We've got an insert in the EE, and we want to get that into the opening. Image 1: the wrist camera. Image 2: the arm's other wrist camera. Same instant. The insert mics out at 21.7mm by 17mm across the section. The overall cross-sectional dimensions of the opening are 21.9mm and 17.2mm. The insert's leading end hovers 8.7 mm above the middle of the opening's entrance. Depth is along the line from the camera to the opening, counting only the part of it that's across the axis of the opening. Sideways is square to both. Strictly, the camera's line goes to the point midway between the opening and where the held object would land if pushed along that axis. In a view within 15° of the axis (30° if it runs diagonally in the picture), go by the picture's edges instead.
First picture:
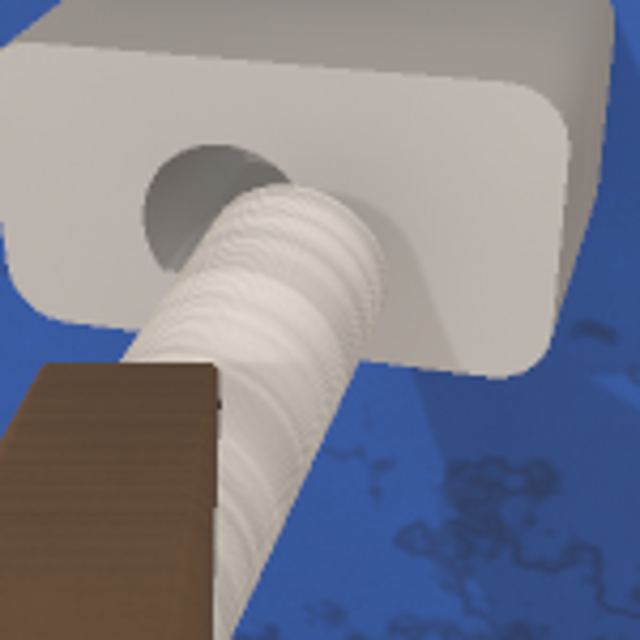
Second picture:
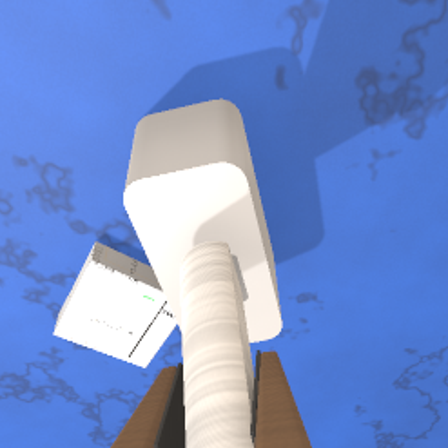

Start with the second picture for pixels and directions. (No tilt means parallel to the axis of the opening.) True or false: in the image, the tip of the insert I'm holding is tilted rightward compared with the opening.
False
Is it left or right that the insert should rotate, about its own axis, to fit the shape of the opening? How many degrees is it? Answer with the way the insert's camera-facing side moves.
0°
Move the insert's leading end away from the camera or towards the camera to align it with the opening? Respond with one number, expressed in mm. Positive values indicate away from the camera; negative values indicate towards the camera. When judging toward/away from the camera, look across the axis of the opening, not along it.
10.6
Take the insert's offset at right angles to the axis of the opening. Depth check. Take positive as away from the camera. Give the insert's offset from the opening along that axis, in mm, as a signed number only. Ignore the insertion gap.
-10.6
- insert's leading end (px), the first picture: x=295, y=272
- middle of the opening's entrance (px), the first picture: x=228, y=231
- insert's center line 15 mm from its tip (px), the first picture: x=256, y=342
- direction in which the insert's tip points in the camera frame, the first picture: [0.28, -0.63, 0.72]
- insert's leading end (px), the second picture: x=215, y=271
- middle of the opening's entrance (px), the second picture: x=224, y=281
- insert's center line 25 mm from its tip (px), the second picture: x=221, y=326
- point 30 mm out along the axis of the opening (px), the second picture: x=226, y=344
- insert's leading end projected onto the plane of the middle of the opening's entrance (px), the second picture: x=215, y=254
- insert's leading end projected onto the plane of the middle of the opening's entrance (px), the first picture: x=316, y=239
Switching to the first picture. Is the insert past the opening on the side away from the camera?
No
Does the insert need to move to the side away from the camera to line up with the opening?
Yes
